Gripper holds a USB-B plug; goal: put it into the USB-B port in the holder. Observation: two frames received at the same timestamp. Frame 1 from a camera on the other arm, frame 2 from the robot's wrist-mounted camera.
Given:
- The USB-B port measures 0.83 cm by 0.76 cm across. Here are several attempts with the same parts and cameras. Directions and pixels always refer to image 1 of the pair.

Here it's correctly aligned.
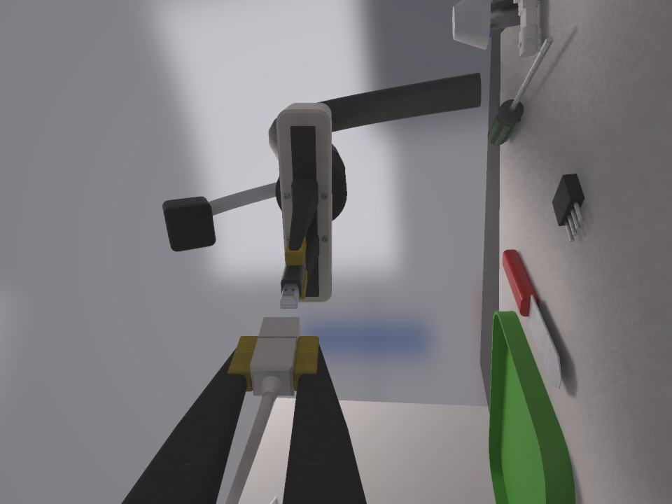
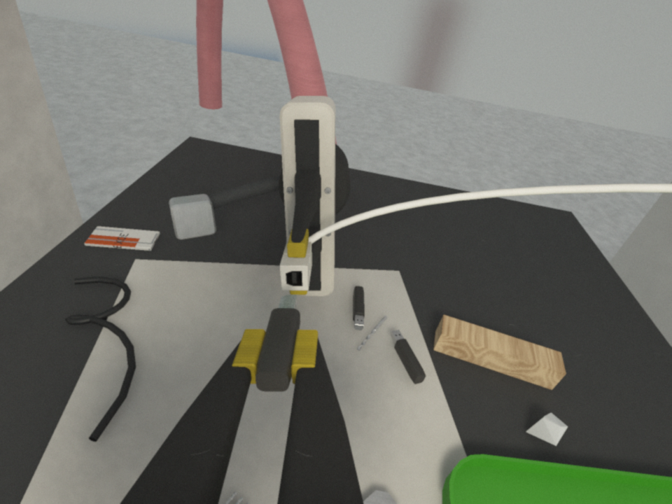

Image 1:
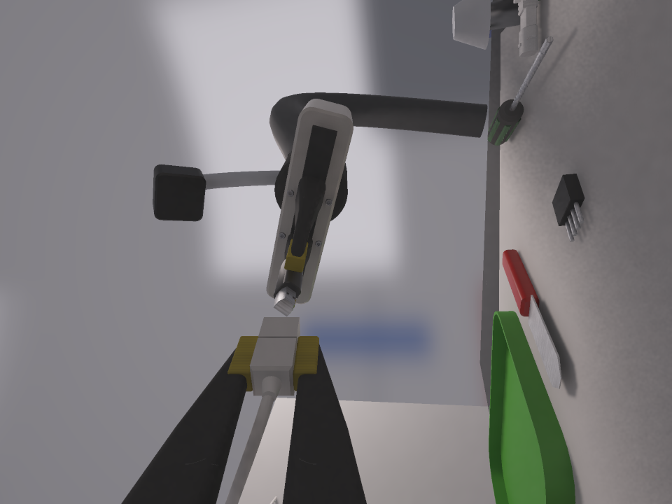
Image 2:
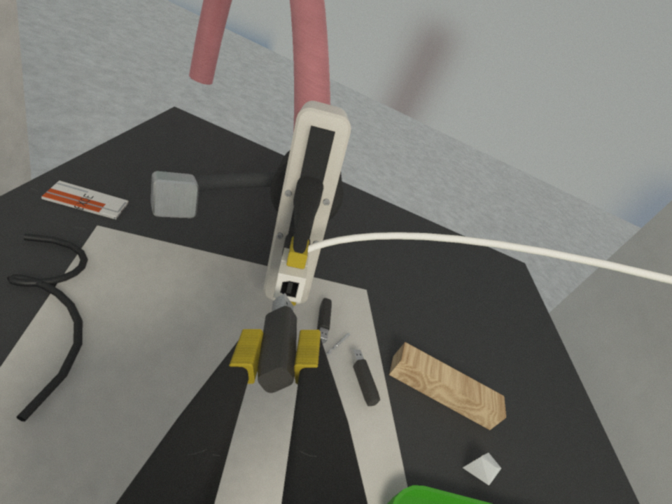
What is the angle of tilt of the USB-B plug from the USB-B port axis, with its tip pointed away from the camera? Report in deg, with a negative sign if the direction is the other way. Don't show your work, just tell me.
-4
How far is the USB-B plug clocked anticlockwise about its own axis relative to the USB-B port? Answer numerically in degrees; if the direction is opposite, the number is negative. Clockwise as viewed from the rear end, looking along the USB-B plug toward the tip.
41
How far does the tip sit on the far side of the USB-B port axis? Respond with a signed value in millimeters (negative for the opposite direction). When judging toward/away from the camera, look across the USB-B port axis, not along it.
-2
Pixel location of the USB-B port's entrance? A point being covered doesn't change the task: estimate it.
[282, 330]
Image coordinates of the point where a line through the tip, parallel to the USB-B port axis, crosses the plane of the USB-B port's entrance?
[280, 326]

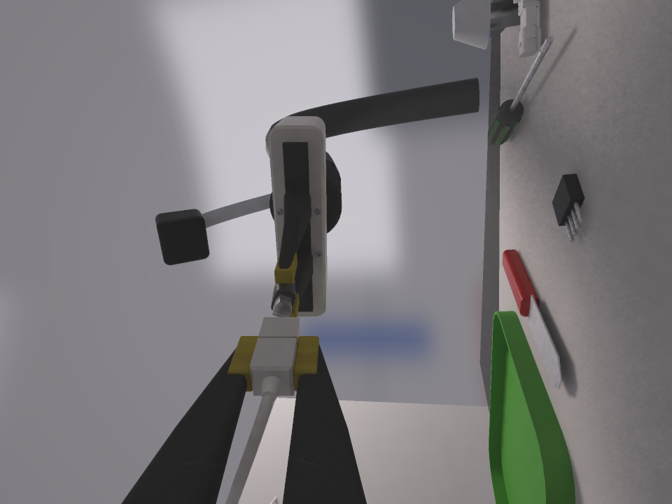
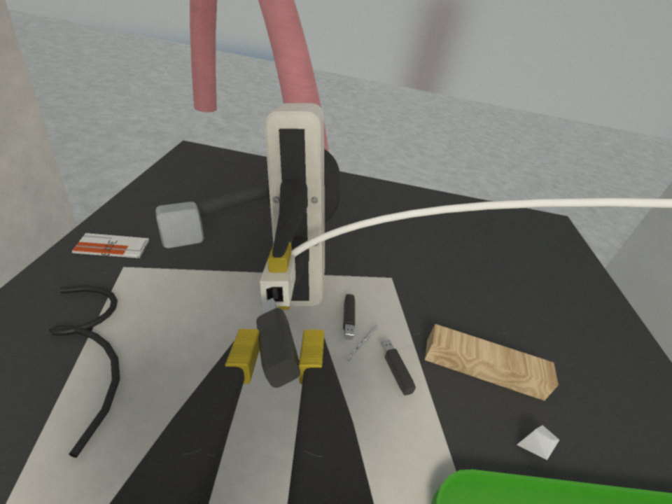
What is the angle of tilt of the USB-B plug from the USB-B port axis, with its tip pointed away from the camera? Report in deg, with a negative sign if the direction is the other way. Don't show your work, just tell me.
-17
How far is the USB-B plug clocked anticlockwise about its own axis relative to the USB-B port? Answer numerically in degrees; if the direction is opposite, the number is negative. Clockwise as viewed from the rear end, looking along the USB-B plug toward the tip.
22
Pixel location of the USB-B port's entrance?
[282, 330]
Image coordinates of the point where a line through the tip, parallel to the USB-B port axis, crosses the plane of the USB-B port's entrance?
[278, 329]

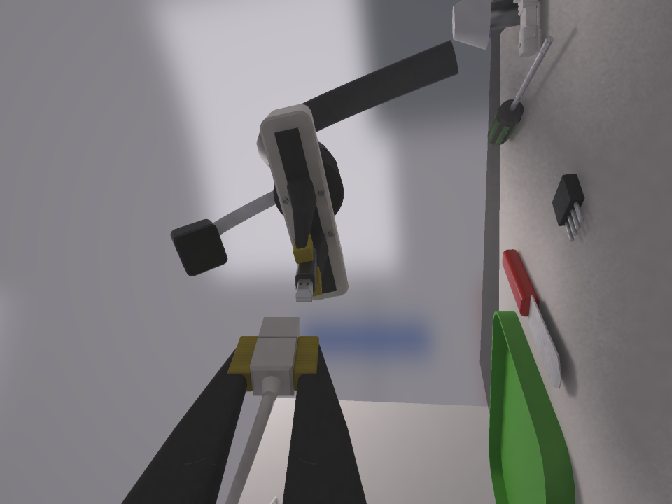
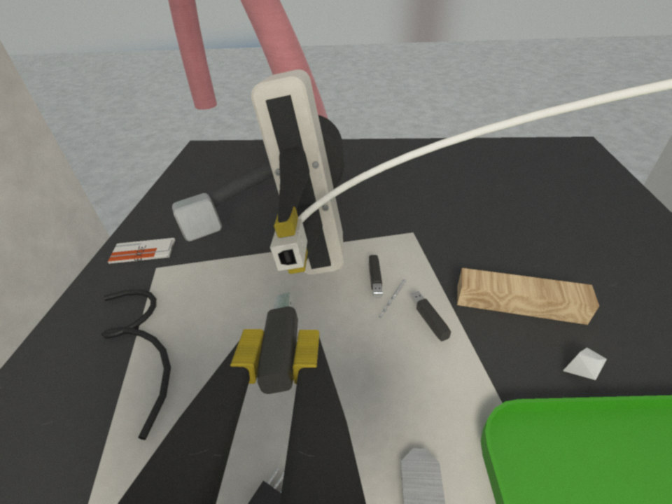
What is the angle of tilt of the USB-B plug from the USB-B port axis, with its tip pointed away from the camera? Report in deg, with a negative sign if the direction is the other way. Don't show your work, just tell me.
-3
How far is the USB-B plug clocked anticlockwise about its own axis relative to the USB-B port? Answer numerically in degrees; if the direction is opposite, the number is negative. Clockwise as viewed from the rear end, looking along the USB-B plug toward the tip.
0
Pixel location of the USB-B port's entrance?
[282, 330]
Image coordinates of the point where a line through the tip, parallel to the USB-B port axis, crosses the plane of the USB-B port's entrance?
[298, 330]

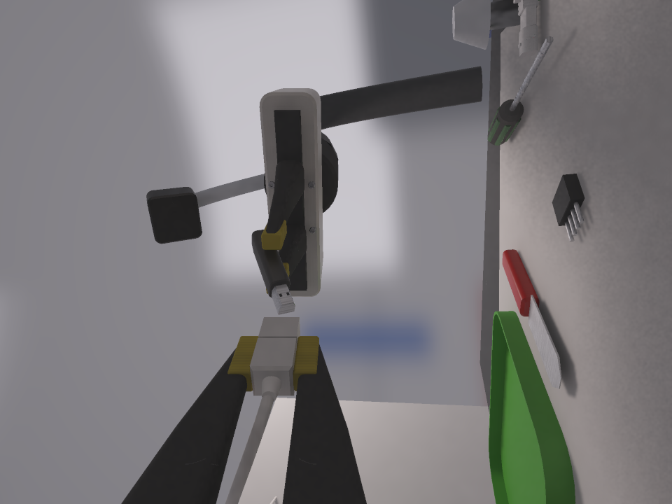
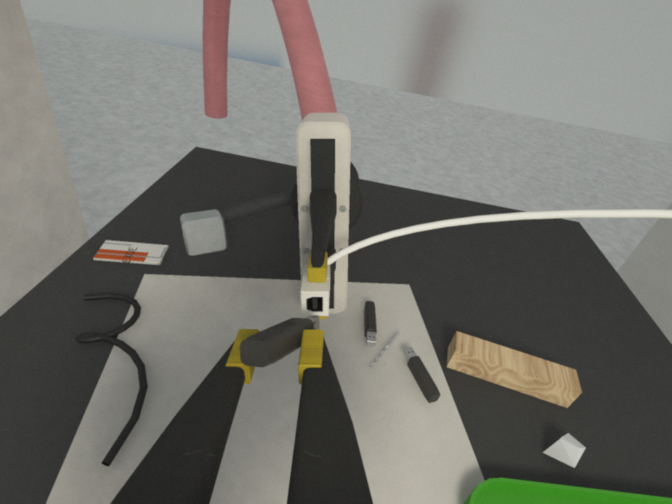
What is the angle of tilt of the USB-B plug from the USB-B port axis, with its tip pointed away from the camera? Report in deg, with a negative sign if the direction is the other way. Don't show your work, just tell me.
17
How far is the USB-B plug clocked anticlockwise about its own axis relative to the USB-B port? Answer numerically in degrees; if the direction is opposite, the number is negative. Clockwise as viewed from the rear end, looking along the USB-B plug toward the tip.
7
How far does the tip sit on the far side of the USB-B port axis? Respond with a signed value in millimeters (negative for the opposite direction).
0
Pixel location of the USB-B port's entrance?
[282, 330]
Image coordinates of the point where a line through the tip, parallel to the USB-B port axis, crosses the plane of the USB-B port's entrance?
[282, 330]

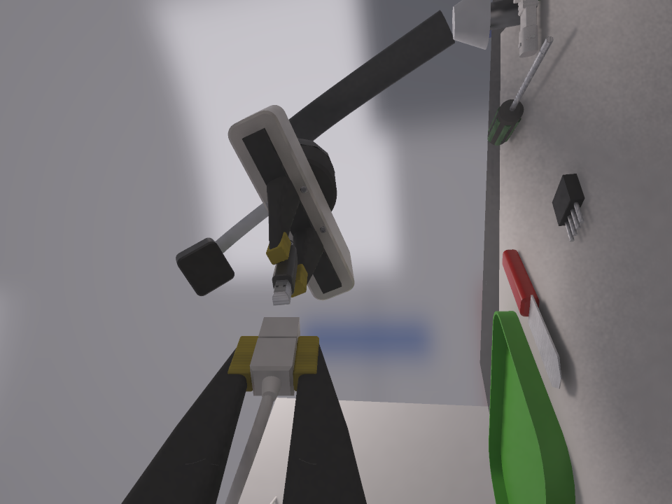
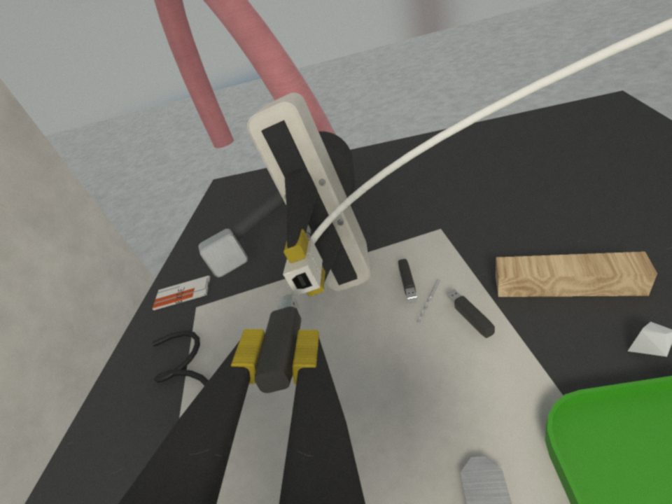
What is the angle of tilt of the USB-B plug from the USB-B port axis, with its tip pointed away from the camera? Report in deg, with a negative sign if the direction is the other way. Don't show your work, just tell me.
-1
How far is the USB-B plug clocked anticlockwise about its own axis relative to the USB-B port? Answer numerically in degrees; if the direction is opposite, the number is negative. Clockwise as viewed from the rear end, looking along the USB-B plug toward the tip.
-4
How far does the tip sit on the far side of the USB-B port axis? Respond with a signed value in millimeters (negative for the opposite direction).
-2
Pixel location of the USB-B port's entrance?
[282, 330]
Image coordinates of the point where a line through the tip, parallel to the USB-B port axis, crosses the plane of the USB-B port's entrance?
[274, 325]
